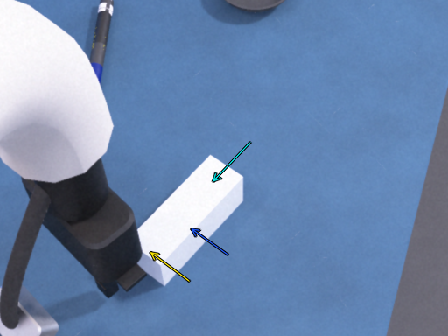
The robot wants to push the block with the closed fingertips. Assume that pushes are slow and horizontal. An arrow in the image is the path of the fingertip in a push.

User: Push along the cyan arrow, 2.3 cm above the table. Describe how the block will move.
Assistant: It slides along with almost no turn.
